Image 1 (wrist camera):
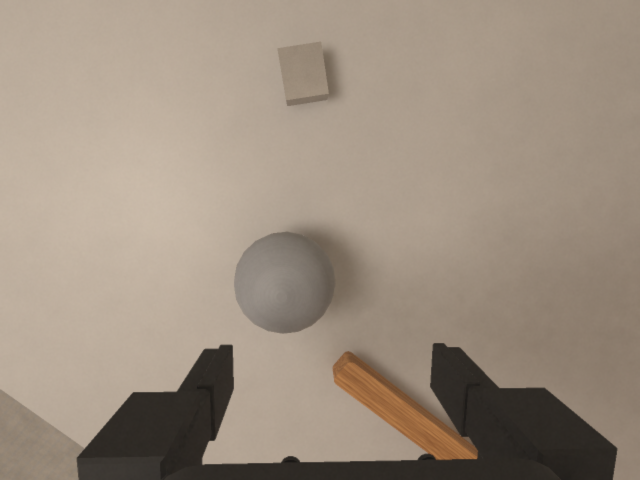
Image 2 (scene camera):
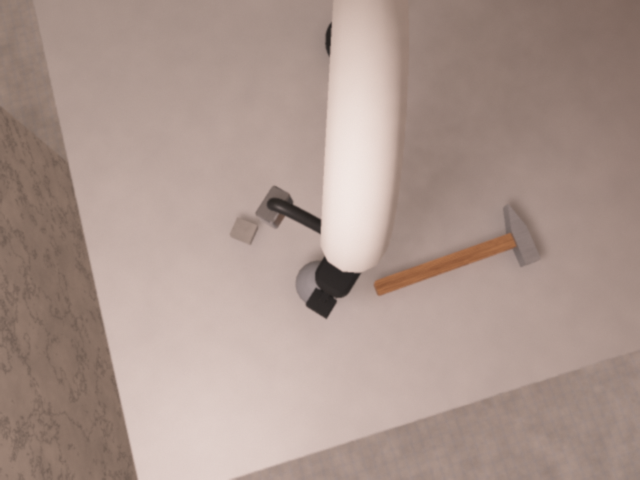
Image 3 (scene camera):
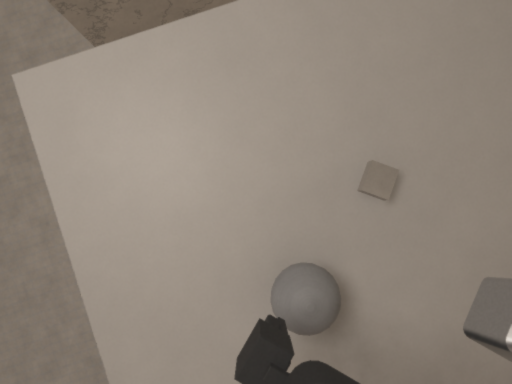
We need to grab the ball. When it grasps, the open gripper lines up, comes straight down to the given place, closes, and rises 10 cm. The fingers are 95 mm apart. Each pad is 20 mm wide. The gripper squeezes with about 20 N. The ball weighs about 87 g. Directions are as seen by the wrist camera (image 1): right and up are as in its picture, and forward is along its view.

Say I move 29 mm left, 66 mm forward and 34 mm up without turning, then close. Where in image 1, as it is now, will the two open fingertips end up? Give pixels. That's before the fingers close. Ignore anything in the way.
(214, 279) and (356, 279)

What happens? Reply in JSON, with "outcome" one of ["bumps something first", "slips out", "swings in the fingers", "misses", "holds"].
{"outcome": "holds"}

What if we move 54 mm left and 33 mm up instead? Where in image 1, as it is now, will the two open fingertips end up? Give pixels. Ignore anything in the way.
(120, 298) and (320, 298)

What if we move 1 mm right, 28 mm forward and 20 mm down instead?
(248, 384) and (417, 382)

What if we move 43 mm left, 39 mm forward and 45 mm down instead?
(177, 418) and (338, 416)

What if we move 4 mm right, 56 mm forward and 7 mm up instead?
(261, 323) and (409, 323)

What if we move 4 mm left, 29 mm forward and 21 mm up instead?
(239, 310) and (406, 309)

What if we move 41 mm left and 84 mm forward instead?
(206, 323) and (337, 323)

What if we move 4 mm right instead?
(241, 367) and (438, 365)

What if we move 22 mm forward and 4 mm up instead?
(243, 344) and (418, 343)
